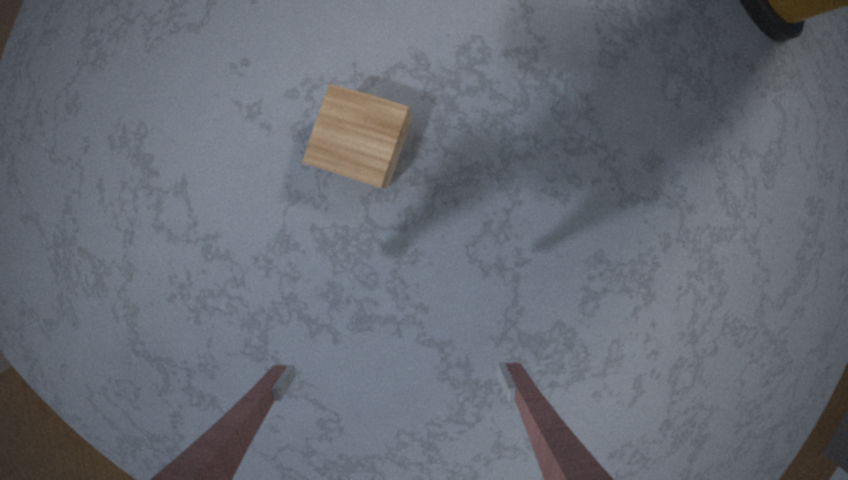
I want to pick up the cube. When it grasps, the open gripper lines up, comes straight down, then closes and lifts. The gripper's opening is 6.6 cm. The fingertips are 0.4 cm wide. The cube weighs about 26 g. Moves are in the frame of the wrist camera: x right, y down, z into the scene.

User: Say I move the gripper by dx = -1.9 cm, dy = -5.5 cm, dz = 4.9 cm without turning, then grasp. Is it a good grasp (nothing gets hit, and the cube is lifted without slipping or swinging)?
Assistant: No
